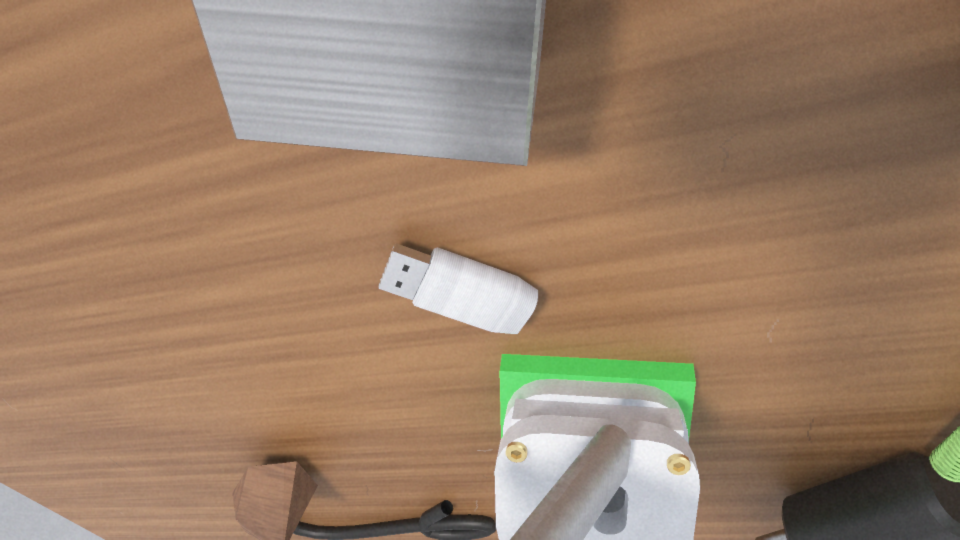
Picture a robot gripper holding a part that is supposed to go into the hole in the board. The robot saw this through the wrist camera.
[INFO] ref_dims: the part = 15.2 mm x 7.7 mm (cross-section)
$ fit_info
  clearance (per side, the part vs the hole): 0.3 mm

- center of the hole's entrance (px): (609, 509)
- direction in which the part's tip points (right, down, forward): [0.58, -0.34, 0.74]
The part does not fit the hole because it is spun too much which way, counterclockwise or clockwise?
clockwise
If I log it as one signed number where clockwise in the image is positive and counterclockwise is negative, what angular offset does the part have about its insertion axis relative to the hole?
3°
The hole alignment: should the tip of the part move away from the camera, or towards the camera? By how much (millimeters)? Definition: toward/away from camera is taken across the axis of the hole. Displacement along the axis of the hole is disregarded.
19.6 mm away
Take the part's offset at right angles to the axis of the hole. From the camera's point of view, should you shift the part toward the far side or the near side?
The far side
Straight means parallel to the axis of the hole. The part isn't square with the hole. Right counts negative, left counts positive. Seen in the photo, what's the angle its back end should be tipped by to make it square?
-26°
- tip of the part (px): (613, 452)
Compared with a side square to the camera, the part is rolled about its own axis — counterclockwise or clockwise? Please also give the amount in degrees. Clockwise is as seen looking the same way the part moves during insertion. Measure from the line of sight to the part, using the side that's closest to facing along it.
22 degrees counterclockwise
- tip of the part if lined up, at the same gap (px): (610, 520)
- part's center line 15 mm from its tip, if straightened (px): (616, 500)
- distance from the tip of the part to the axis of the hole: 19.7 mm
